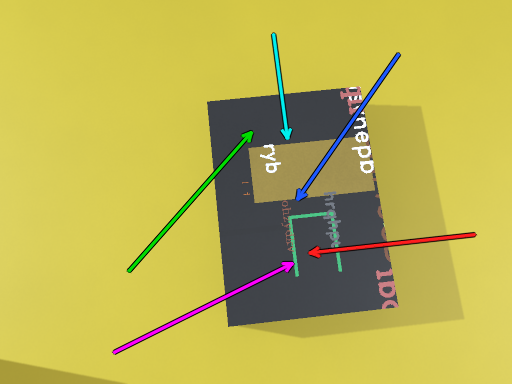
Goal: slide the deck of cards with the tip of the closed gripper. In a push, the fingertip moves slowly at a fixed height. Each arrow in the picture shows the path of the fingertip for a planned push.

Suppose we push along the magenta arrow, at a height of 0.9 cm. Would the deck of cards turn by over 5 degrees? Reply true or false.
true
